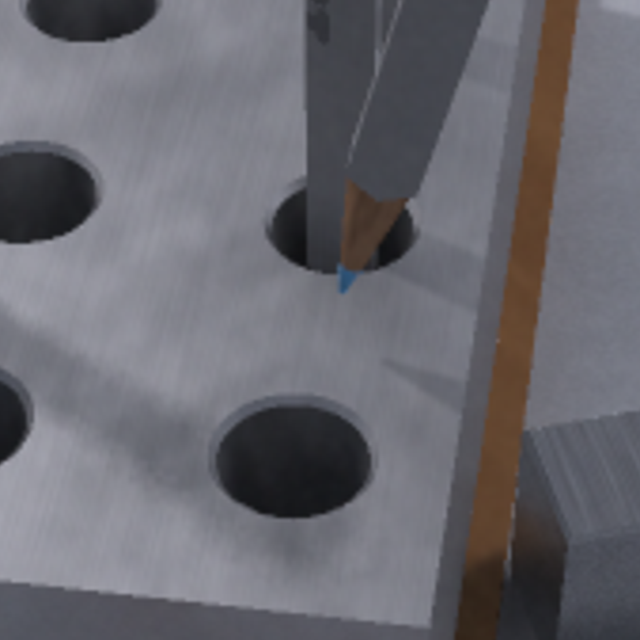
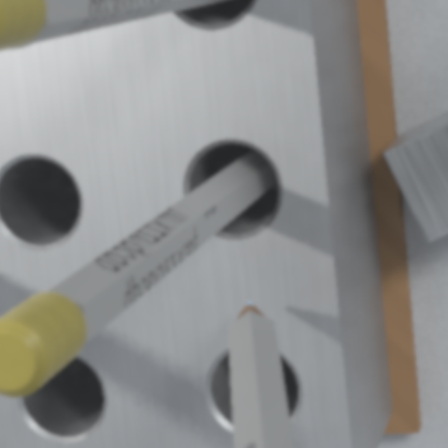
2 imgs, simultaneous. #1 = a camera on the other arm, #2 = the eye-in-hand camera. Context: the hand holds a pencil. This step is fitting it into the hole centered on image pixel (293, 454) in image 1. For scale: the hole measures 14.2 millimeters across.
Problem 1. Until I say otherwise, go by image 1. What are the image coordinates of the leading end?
(342, 291)
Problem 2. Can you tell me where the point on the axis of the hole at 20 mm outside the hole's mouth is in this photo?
(290, 286)
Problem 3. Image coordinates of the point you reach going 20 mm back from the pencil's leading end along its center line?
(397, 133)
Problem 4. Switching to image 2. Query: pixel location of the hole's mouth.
(253, 391)
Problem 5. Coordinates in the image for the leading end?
(249, 303)
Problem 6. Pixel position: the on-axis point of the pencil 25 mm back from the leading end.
(254, 358)
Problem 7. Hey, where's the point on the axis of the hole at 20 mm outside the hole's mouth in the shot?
(223, 434)
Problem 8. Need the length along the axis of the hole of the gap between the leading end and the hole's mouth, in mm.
5.9
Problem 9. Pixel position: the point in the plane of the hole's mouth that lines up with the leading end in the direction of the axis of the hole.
(257, 294)
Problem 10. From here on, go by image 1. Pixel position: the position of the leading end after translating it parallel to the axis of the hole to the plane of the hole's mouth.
(342, 338)
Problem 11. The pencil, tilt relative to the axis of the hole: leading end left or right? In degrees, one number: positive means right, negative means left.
-13
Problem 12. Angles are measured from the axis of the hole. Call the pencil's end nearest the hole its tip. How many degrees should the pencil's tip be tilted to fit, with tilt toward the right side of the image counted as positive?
13°
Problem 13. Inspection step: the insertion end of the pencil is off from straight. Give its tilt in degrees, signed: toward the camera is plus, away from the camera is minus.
-6°
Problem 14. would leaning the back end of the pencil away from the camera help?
yes
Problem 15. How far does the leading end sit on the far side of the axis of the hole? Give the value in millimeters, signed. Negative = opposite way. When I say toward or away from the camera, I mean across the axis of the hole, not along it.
+15.0
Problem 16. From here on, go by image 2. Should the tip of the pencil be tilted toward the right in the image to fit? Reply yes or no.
yes
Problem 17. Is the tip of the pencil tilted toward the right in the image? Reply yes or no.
no
